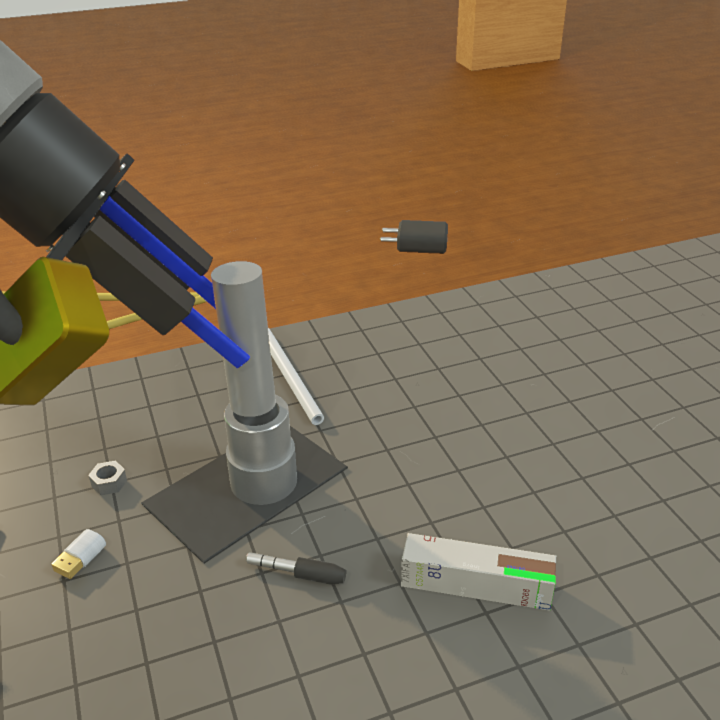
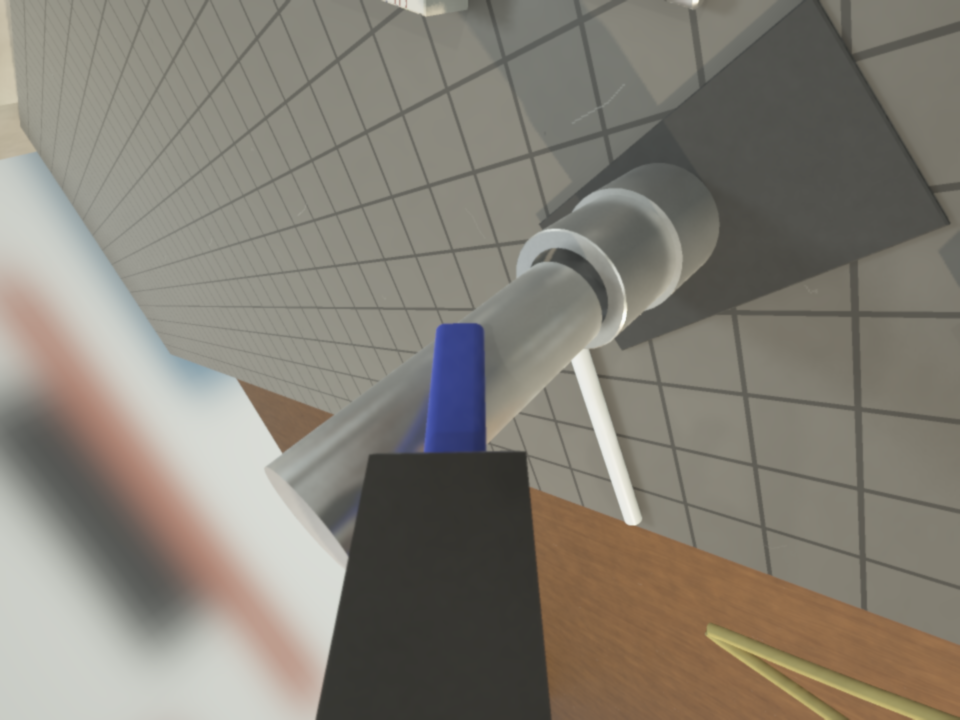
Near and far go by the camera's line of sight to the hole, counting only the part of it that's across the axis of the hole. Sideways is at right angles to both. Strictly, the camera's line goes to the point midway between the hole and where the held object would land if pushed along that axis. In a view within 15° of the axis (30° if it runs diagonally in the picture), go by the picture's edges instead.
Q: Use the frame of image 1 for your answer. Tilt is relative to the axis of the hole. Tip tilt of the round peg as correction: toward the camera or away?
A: As correction, the tip should be tilted 3° away from the camera.

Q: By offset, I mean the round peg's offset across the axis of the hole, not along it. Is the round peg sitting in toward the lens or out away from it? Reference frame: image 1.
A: out

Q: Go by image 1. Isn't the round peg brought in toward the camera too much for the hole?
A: No

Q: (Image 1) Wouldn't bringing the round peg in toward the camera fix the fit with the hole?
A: Yes

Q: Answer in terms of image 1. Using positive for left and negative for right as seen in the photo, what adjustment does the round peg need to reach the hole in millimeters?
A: -1.4 mm

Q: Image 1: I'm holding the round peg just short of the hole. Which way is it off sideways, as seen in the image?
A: Left.

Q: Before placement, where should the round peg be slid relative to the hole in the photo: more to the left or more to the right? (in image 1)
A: It should be slid more to the right.
